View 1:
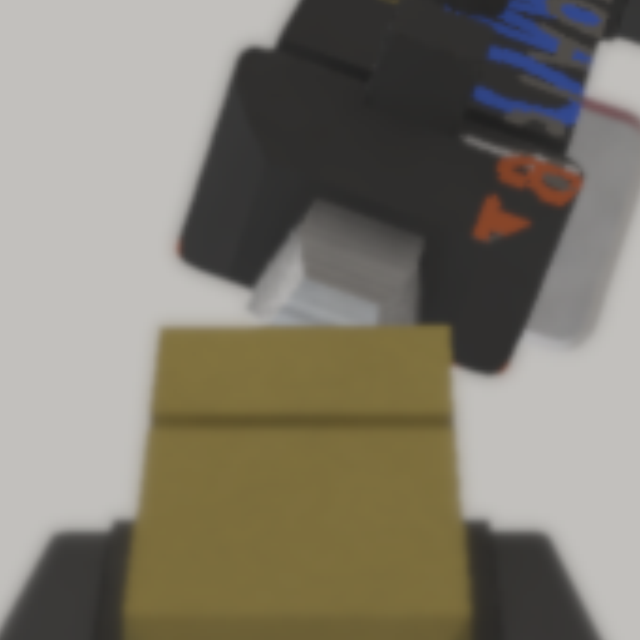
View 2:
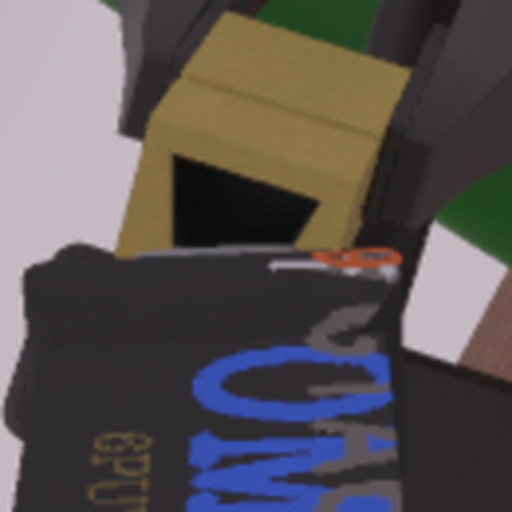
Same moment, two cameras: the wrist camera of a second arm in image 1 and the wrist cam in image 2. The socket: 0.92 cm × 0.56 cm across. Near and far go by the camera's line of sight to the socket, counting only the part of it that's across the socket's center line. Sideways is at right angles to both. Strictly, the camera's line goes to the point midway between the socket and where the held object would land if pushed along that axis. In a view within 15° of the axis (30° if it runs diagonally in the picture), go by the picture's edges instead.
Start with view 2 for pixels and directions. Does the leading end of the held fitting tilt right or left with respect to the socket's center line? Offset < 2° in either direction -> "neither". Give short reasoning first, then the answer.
Leading end at (219, 275)
20 mm back along its center line: (215, 436)
If it were straight, that would be at (140, 419)
The difference has a component of 74.3 px right
At about 20.01 px/mm, that's 74.3 / 20.01 = 3.7 mm
Its rear end leans asin(3.7 / 20) = 11° that way, so its leading end points left
=> left

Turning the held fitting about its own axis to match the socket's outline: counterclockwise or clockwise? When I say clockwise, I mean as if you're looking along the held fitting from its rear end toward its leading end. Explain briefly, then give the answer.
Across its leading end, its midline runs from (170, 277) to (269, 273)
Matched to the socket, that would run from (171, 263) to (267, 287)
So it's rolled about 17° counterclockwise
=> clockwise

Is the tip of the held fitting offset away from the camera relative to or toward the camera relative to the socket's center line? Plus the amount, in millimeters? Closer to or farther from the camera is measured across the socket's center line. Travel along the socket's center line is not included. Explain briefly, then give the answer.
Leading end at (219, 275), socket at (234, 220)
Gap along the axis ≈ 11.7 mm
Pushed straight in, it lands at (258, 205)
Its miss has a component of 24.7 px toward the camera
Scale that way ≈ 15.36 px/mm
Offset = 24.7 / 15.36 = 1.6 mm
=> toward, 1.6 mm
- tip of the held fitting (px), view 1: (330, 320)
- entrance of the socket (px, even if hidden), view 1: (304, 415)
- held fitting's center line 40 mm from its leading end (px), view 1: (454, 25)
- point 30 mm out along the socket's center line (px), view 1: (310, 140)
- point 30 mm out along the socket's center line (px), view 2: (119, 422)
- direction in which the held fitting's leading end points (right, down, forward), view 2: [0.01, -0.42, 0.91]
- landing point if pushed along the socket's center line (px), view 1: (329, 441)
